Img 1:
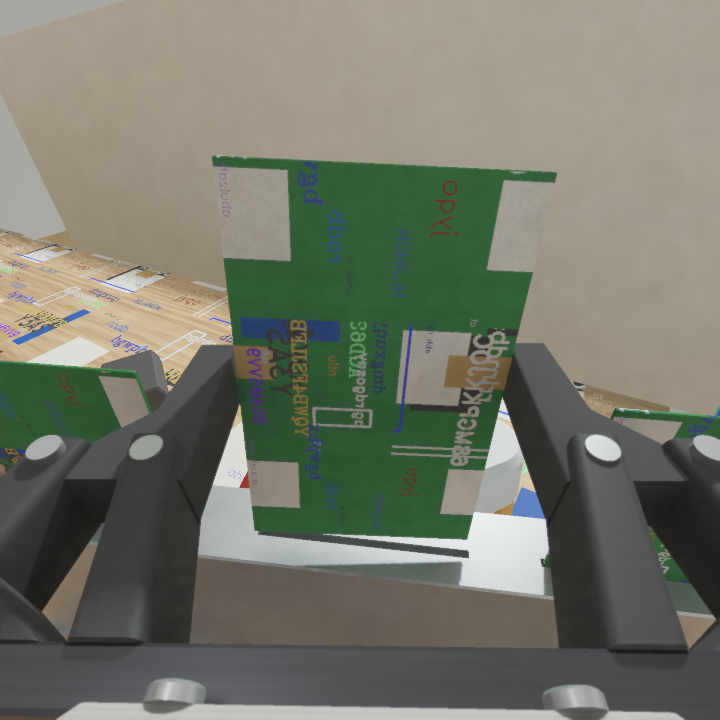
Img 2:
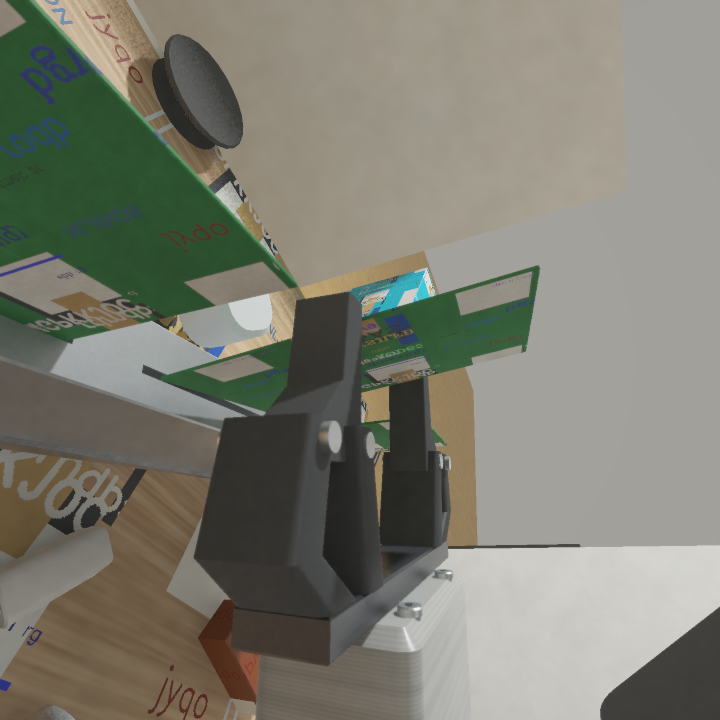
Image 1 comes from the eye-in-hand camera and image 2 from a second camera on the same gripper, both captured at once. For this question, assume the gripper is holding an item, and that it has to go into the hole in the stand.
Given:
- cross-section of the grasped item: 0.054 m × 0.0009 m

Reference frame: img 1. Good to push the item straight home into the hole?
Not yet. Tilt the item's tail end 2.2° left and 6.5° towards the camera, pivoting on its leading end. Twist it 5.7° clockwise, as seen from its tail end. Then slide it straight in.
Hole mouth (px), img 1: x=361, y=542
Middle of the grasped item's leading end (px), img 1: x=361, y=534
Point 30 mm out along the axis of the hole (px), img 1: x=362, y=465
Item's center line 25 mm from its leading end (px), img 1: x=365, y=459
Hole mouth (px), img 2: x=216, y=399
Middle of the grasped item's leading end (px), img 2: x=228, y=399
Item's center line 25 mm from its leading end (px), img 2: x=305, y=378
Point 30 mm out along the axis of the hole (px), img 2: x=307, y=386
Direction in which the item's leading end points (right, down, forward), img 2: [-0.94, 0.25, 0.24]
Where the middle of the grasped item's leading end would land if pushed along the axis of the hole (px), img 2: x=216, y=401
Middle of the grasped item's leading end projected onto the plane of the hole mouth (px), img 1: x=361, y=543
